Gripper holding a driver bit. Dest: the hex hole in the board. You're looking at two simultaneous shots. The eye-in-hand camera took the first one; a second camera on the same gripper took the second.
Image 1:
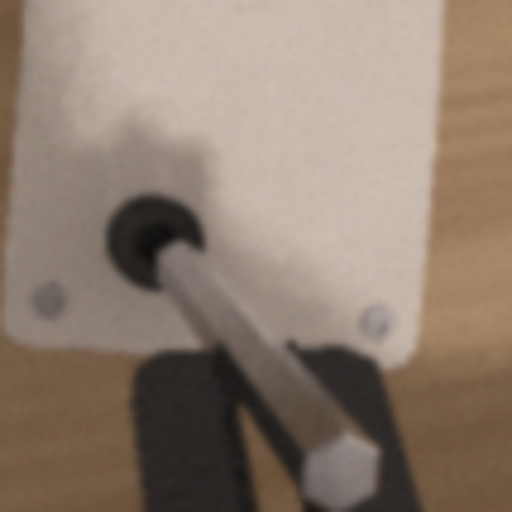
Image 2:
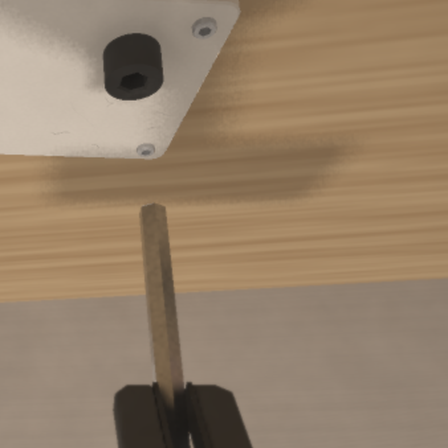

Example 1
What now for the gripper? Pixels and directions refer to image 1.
Swing the driver bit's back end 6 degrees up in the image, pivoting on its leading end. Twist it 5 degrees clockwise, as seen from its back end. Move the driver bit 1.6 mm right. Then guide it straight in.
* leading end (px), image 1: x=178, y=265
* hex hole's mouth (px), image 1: x=158, y=244
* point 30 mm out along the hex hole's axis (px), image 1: x=203, y=271
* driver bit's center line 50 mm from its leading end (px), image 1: x=314, y=439
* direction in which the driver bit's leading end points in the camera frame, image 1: [0.00, -0.10, 1.00]
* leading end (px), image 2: x=152, y=208
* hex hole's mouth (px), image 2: x=133, y=83
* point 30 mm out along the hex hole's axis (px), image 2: x=144, y=232
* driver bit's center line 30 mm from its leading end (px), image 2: x=168, y=379
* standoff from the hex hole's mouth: 25.6 mm
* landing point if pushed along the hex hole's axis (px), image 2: x=142, y=83
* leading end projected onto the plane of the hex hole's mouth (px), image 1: x=144, y=243

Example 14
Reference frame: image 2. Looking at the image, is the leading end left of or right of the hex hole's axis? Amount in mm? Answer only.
right, 1.5 mm

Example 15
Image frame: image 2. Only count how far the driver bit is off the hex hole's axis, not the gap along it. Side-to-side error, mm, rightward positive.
1.5 mm
